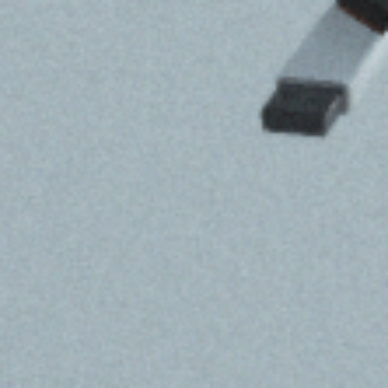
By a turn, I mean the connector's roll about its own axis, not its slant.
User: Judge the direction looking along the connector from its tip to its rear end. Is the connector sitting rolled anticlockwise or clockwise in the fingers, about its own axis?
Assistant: anticlockwise
